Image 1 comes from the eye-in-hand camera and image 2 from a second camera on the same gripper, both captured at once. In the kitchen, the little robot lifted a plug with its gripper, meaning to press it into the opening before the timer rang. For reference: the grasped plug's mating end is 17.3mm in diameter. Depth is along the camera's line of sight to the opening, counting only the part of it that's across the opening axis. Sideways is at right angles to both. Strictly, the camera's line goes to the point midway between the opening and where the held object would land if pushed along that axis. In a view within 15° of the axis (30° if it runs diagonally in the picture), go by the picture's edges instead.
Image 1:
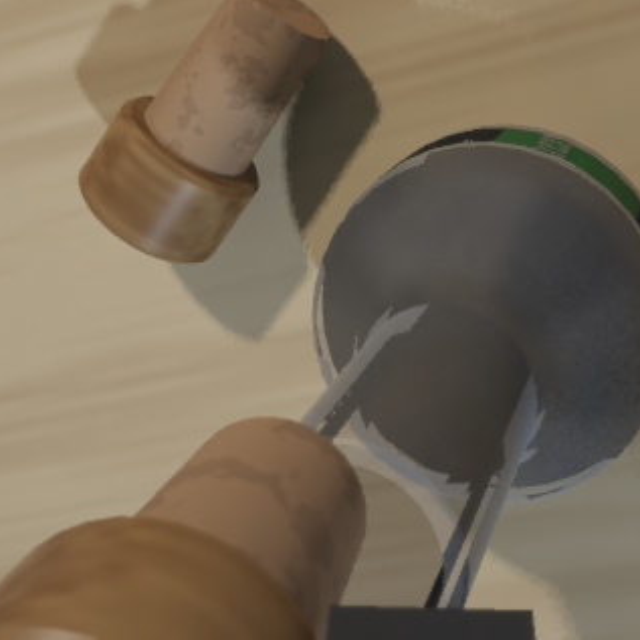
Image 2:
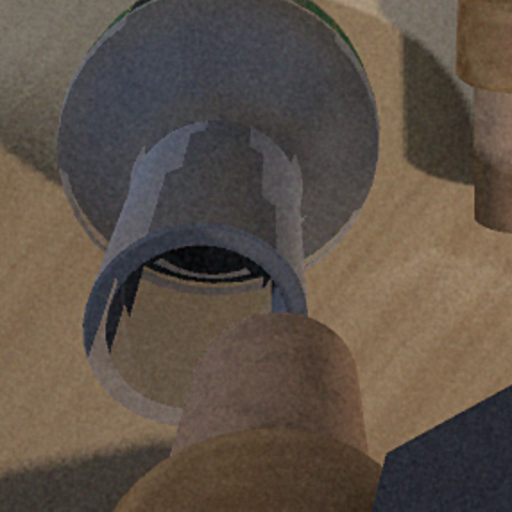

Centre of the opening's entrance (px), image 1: [346, 559]
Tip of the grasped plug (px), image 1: [274, 508]
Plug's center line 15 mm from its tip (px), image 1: [212, 603]
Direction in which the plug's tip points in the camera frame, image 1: [0.20, -0.10, 0.98]
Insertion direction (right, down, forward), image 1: [0.25, -0.09, 0.96]
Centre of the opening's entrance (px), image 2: [197, 328]
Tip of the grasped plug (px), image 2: [276, 387]
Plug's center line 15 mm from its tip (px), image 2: [269, 481]
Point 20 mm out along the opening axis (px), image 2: [182, 434]
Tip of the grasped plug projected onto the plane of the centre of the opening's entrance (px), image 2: [275, 355]
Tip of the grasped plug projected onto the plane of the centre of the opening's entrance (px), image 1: [300, 474]
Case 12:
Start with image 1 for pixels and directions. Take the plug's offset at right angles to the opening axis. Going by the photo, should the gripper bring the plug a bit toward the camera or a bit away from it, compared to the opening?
A bit away from the camera, 4 mm.
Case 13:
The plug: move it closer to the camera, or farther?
Farther
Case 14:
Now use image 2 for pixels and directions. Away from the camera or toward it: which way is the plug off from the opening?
away
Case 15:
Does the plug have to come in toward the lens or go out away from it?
in
